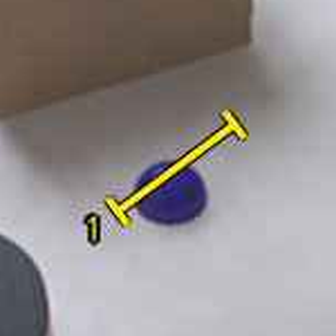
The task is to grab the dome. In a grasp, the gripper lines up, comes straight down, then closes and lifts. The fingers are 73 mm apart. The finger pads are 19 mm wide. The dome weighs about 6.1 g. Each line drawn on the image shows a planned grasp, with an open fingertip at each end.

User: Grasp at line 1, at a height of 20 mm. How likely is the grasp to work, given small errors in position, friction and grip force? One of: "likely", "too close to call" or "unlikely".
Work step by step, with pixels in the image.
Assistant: Open fingertips: (117, 211) and (234, 124)
Way in: clear.
Between the pads: nothing. They close 3 mm short of it.
Answer: unlikely
